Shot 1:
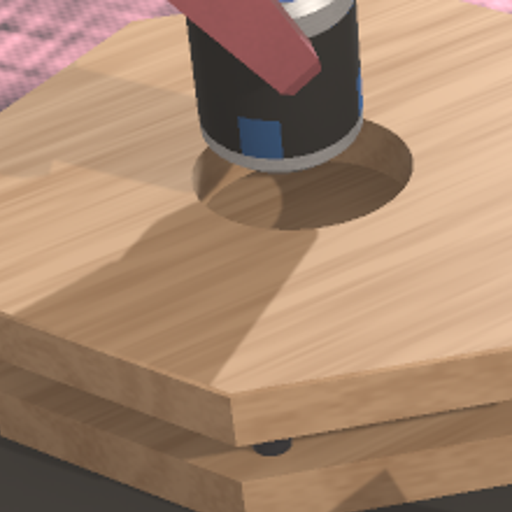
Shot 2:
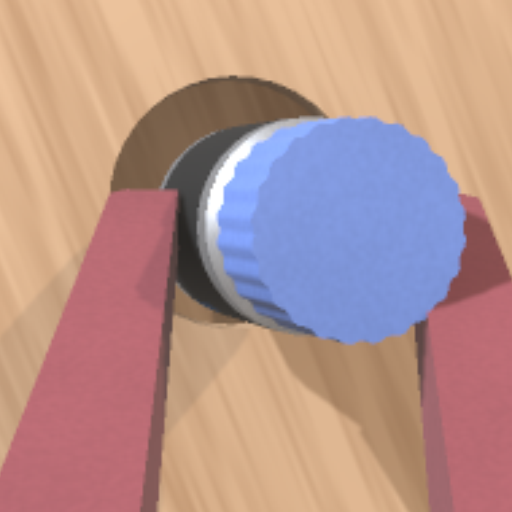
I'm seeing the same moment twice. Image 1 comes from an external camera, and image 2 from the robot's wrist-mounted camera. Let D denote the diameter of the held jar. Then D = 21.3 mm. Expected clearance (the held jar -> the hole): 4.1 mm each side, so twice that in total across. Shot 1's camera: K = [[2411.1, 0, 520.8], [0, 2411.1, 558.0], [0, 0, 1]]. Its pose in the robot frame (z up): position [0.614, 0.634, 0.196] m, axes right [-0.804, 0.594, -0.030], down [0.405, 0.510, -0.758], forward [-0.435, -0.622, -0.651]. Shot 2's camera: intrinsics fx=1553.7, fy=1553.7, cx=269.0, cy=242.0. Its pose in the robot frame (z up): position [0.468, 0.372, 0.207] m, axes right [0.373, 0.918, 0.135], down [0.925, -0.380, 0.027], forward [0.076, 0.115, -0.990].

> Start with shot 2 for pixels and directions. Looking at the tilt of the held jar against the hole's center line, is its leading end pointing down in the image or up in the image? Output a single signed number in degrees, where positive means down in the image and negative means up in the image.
0
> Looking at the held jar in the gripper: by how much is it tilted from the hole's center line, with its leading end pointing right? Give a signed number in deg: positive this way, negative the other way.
-9
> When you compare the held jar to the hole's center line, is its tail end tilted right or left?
right
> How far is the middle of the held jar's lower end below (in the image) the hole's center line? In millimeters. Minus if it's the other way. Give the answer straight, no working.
2.1
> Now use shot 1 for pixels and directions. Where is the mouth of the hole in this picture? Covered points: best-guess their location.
(302, 169)
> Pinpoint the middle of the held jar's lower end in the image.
(282, 130)
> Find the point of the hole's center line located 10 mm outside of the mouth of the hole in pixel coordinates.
(295, 103)
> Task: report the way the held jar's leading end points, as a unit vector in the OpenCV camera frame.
[0.00, 0.65, 0.76]
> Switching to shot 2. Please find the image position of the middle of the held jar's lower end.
(243, 221)
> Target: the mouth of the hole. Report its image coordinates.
(236, 202)
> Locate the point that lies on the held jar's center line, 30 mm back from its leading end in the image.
(327, 227)
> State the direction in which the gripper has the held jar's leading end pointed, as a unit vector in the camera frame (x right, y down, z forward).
[-0.28, -0.03, 0.96]
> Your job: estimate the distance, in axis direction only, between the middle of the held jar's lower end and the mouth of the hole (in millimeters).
6.3 mm
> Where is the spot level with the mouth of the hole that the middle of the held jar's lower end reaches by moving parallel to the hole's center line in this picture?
(236, 220)
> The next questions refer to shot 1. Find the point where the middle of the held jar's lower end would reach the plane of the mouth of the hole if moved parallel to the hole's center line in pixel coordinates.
(287, 171)
